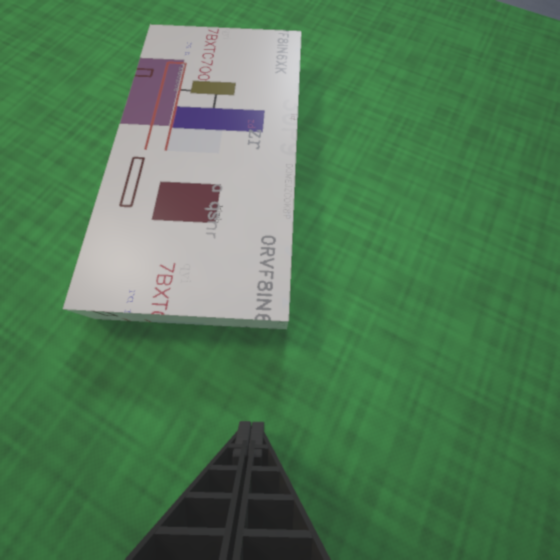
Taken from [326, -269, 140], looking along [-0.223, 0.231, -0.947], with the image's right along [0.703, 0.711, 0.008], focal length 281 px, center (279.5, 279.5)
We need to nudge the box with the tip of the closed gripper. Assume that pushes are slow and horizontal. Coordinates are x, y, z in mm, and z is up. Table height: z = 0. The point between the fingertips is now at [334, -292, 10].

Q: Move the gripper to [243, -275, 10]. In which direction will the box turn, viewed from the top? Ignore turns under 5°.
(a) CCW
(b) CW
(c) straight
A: b

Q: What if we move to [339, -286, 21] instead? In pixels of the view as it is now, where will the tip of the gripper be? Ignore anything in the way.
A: [270, 434]

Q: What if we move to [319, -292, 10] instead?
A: [229, 403]

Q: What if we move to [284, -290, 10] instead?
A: [179, 341]

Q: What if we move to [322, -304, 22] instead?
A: [203, 437]
